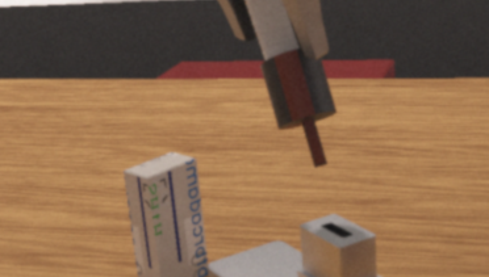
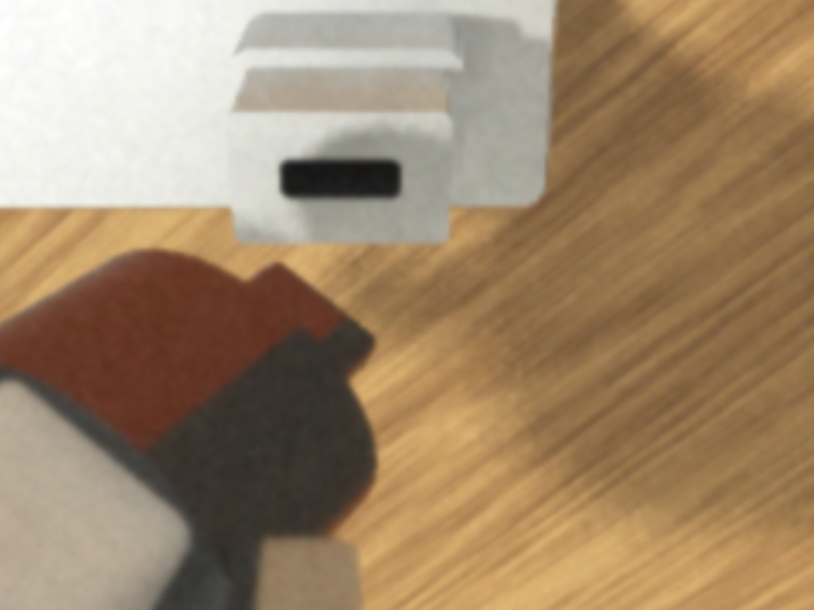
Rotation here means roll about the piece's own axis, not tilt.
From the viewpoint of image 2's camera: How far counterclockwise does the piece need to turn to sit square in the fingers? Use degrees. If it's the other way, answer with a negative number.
30
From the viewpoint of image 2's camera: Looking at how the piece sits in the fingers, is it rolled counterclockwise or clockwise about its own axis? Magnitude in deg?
clockwise, 30°
